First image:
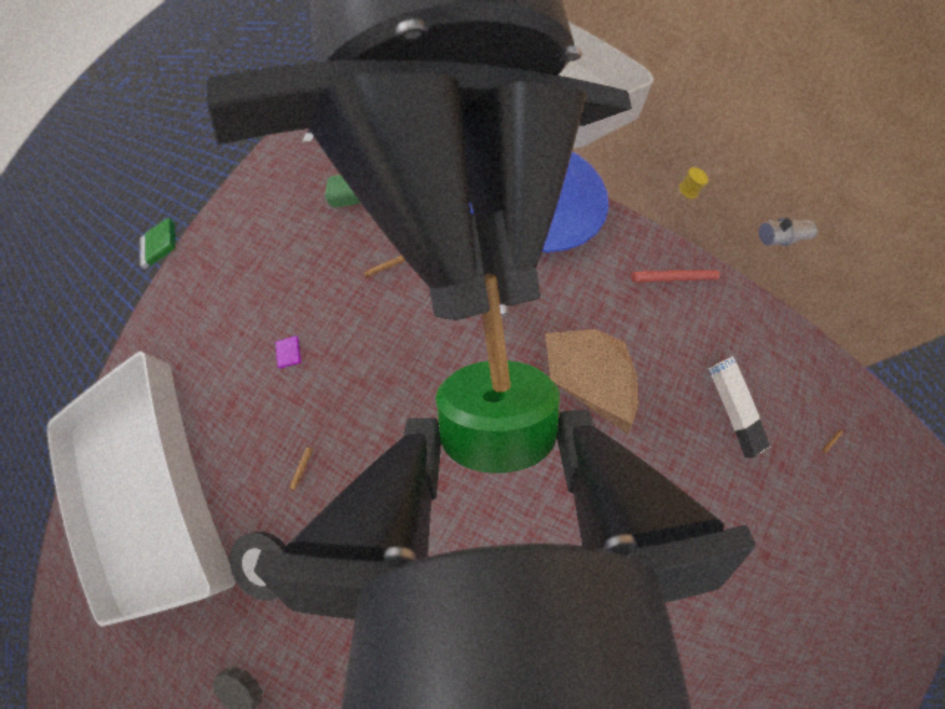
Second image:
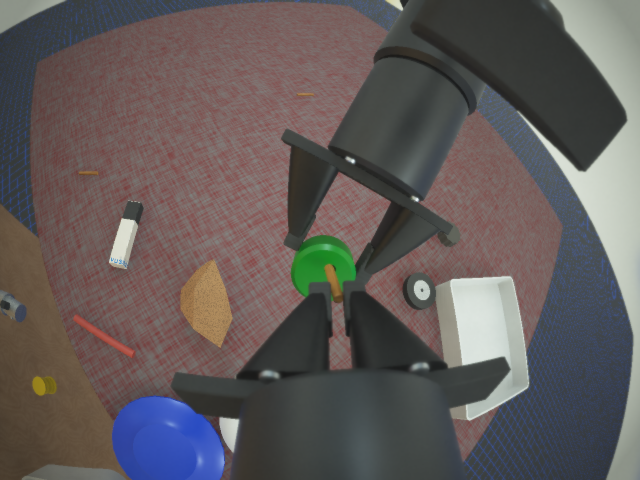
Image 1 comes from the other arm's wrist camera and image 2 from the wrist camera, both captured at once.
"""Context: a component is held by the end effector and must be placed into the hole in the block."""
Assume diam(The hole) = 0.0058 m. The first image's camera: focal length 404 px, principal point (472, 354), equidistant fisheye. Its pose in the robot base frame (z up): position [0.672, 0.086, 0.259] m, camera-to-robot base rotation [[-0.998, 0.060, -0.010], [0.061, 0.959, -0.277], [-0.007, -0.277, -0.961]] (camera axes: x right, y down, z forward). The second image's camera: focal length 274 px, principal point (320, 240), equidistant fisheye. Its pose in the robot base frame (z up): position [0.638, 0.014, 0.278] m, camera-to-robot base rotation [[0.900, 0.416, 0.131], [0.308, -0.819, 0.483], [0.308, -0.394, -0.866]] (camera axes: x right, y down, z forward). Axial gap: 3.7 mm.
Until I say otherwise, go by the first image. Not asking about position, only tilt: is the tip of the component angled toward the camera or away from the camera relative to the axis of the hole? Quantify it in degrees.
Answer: Away, 3.6 degrees
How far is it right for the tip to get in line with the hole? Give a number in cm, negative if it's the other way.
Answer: -0.20
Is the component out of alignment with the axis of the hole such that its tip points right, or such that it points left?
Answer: Right
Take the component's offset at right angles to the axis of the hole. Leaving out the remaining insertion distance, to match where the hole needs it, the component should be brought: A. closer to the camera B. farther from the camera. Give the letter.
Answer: B
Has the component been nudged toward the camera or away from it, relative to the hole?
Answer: Toward it
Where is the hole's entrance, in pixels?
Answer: (493, 396)
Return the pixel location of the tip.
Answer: (501, 387)
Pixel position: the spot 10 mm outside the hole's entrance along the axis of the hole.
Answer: (492, 361)
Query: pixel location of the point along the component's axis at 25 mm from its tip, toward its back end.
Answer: (488, 292)
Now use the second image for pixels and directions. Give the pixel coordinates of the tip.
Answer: (328, 267)
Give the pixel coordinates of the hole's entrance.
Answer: (330, 269)
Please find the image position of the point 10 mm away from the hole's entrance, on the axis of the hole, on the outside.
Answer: (330, 279)
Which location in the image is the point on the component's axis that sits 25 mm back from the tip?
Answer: (337, 294)
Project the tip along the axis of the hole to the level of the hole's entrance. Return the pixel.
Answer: (328, 264)
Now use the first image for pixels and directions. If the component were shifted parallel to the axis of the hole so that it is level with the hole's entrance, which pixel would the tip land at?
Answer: (501, 400)
